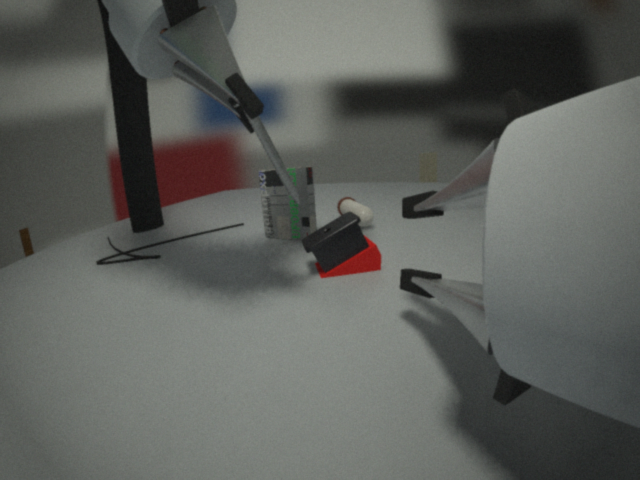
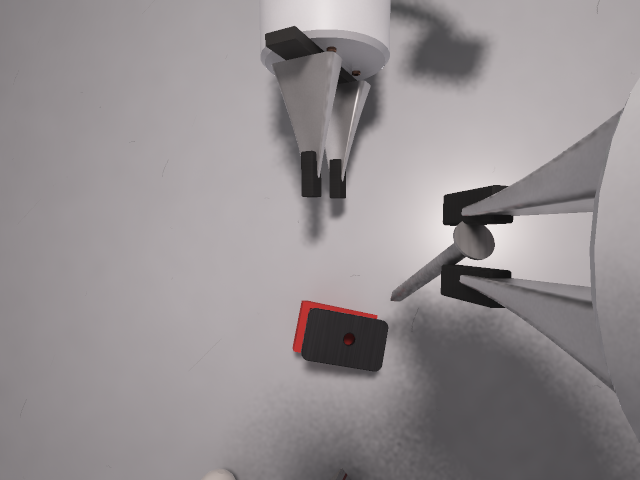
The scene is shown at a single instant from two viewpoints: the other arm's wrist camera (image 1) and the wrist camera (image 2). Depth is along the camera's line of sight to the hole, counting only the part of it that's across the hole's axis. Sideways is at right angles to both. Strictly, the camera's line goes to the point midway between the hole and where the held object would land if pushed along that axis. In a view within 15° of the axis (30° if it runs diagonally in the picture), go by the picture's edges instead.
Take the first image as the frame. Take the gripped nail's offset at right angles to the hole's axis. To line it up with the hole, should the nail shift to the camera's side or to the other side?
the other side

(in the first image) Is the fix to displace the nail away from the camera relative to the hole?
Yes

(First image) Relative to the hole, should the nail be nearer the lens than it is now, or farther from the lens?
Farther

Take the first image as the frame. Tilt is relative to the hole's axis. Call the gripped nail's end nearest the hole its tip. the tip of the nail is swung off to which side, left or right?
left

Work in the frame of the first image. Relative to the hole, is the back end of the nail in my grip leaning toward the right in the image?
Yes

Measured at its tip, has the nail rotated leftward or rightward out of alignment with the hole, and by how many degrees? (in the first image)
Leftward, 3.0°

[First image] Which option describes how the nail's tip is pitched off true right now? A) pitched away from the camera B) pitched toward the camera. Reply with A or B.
A

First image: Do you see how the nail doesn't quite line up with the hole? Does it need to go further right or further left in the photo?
It needs to go further right.

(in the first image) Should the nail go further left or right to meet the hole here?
right
